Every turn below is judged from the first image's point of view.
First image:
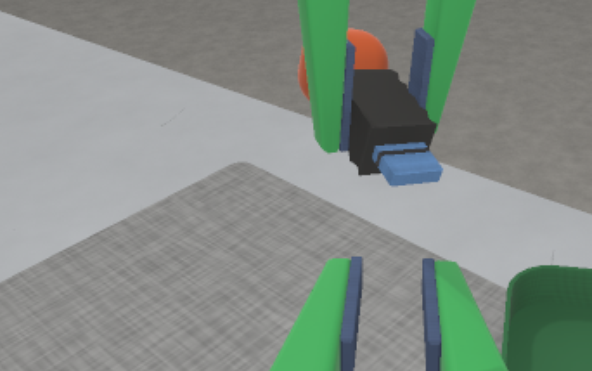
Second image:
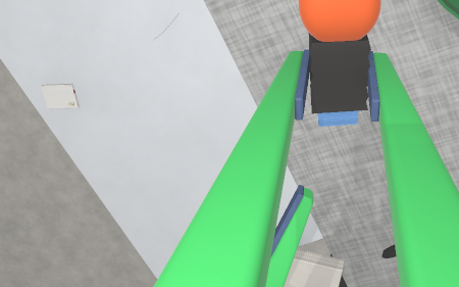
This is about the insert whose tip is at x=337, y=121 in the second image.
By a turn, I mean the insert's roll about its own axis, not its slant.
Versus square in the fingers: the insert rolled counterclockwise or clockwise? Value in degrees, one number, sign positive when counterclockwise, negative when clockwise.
-6.3
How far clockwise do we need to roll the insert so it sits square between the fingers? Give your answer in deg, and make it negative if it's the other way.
-6.3
